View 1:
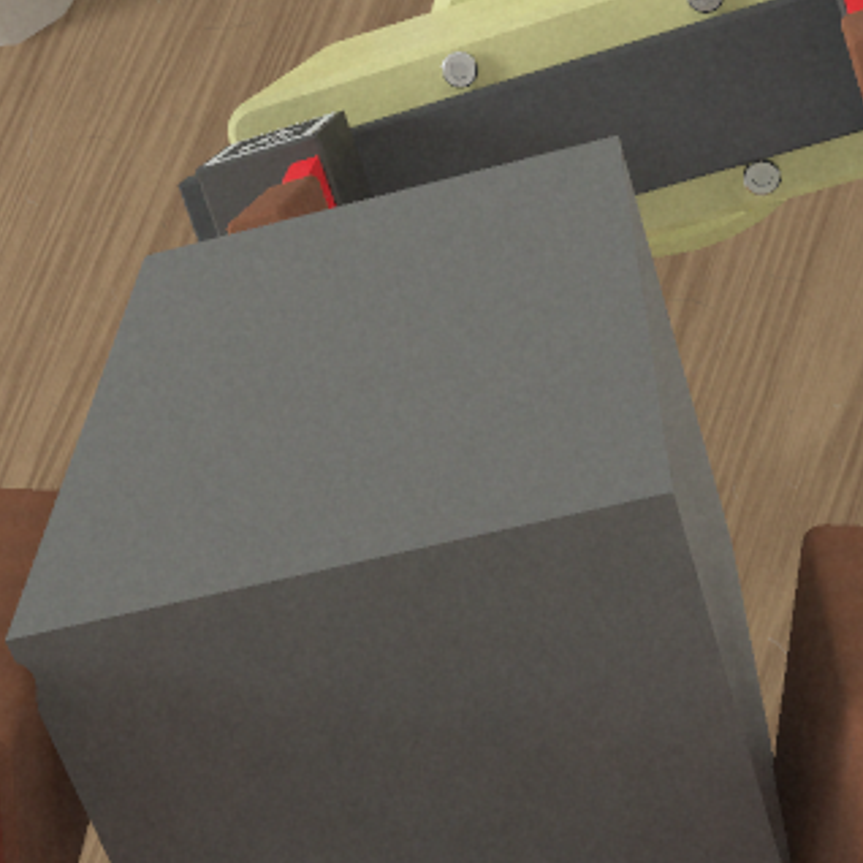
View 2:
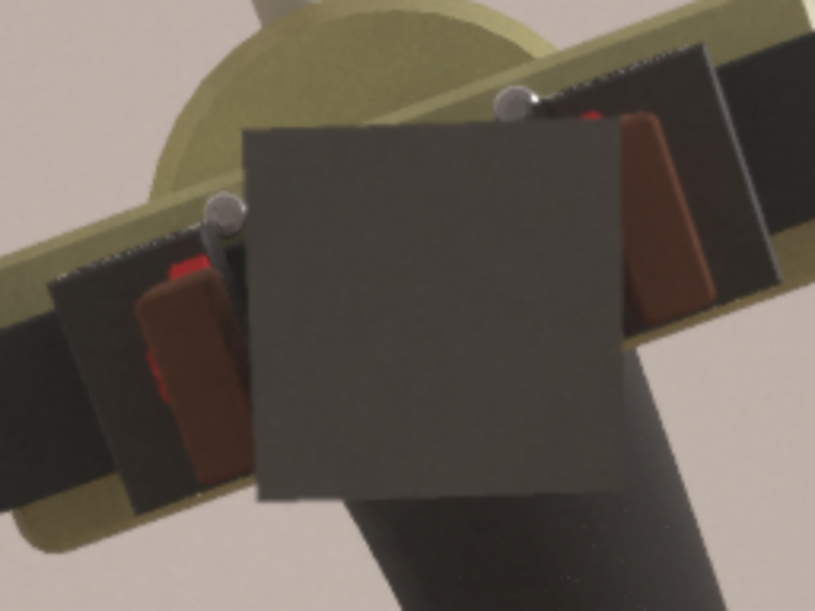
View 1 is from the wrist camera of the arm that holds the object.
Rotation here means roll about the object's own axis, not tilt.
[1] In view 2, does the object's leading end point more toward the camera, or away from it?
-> Toward

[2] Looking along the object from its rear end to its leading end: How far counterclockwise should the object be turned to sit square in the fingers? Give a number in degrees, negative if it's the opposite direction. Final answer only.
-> -18
